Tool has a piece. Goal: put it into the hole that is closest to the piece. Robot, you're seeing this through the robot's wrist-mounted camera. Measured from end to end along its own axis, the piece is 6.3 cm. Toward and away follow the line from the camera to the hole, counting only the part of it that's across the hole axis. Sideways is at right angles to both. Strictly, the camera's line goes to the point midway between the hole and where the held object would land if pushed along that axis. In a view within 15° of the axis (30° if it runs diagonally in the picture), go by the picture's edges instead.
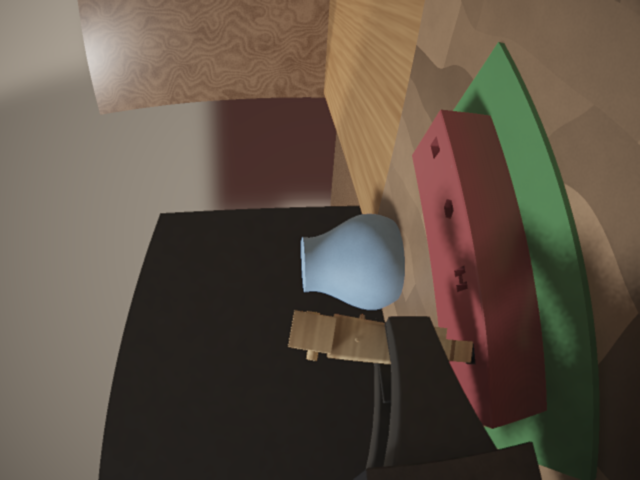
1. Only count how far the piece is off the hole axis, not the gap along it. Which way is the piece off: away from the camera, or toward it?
toward
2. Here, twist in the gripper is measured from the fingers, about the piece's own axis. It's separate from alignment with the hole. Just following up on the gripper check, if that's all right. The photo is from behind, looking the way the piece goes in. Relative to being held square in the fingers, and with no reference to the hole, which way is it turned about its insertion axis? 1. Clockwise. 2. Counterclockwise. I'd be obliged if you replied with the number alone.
1
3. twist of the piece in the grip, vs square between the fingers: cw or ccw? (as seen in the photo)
cw
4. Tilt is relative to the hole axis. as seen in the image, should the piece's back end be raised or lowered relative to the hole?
it should be lowered.
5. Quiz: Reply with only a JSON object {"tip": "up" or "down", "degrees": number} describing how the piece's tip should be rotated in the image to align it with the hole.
{"tip": "up", "degrees": 13.0}
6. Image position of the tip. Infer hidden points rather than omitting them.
(466, 352)
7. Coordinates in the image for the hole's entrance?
(469, 354)
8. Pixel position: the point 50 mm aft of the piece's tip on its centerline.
(331, 335)
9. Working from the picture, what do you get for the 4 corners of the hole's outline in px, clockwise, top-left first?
(463, 344), (473, 343), (475, 364), (465, 363)
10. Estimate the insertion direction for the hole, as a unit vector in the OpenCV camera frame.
[0.99, -0.04, 0.12]
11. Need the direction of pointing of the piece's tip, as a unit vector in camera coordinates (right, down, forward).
[0.98, 0.18, 0.05]
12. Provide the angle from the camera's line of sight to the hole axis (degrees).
60.6 deg
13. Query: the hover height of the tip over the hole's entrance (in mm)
4 mm
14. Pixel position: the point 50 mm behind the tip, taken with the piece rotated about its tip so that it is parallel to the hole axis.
(329, 369)
